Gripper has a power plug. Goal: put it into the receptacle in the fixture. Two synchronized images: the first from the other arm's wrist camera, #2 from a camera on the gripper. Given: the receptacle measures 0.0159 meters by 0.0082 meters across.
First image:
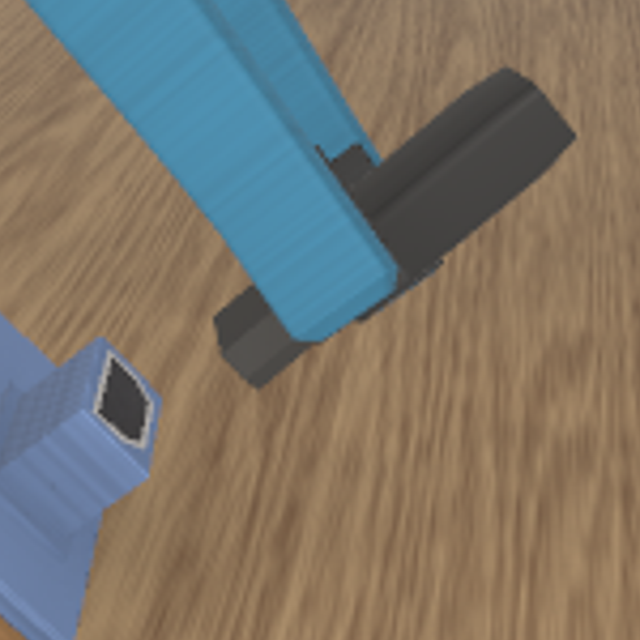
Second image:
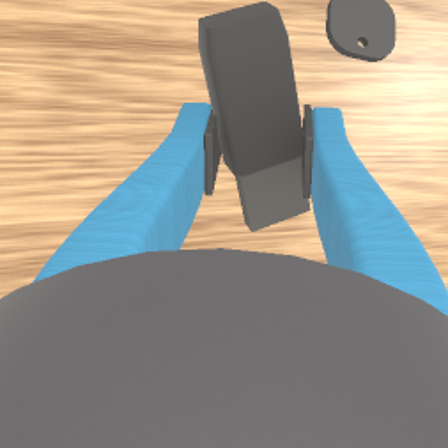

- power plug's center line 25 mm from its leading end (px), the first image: [379, 235]
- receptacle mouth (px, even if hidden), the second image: [261, 286]
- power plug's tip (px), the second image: [275, 214]
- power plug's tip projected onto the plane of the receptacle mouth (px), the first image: [133, 430]
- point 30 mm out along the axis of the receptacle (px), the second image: [264, 179]
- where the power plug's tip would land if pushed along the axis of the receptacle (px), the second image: [273, 277]
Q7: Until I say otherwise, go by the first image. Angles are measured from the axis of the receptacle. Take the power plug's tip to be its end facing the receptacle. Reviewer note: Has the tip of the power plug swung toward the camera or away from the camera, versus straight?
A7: The tip has swung 10.8° toward the camera.
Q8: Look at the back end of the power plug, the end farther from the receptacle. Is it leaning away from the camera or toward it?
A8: Away
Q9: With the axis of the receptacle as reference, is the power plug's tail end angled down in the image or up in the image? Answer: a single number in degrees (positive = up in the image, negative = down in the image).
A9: +3.8
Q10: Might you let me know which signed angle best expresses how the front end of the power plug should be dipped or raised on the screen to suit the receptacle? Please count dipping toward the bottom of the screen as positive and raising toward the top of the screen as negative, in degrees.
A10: -3.8°
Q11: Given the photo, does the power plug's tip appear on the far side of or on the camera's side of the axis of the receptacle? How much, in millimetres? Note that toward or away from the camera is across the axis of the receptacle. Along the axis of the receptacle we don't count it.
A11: 3.1 mm to the camera's side
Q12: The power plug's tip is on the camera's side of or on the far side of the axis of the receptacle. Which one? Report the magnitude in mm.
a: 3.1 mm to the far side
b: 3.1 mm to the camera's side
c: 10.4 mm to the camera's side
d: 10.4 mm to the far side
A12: b
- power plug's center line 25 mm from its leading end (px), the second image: [258, 124]
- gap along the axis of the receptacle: 18.6 mm
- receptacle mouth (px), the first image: [125, 403]
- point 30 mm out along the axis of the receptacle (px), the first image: [289, 281]
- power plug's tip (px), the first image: [234, 356]
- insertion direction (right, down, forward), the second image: [-0.04, 0.92, 0.39]
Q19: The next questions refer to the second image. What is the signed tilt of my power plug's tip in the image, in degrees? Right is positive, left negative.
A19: 10.5°
